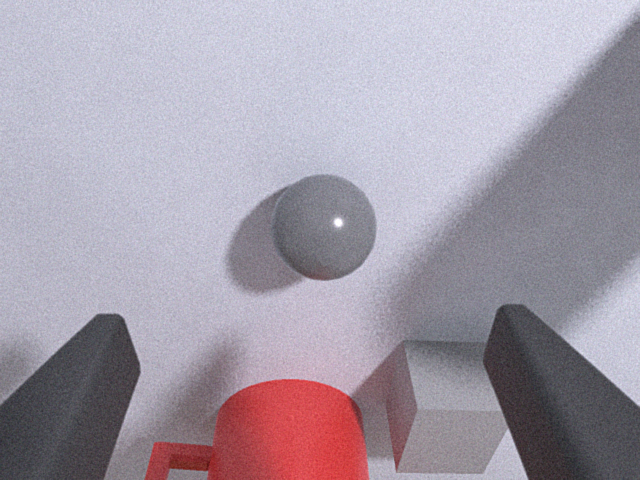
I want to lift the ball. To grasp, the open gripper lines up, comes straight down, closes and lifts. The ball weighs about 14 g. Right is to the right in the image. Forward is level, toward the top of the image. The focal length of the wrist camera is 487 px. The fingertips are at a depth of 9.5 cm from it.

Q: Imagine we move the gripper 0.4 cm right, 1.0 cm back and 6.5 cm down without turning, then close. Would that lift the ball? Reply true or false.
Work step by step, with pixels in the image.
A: Open fingertips: [210, 204] and [431, 200]
Their height above the table: 2.1 cm
Way in: clear.
The fingers overlap it by 1.4 cm from their tips.
Width at the pads: 3.2 cm
Once gripped, the pads press on it about 20° from head-on.
Weight: about 14 g
Center of mass: [323, 227], 1.0 cm horizontally from the middle of where it's gripped
The pads can hold that.
Answer: true
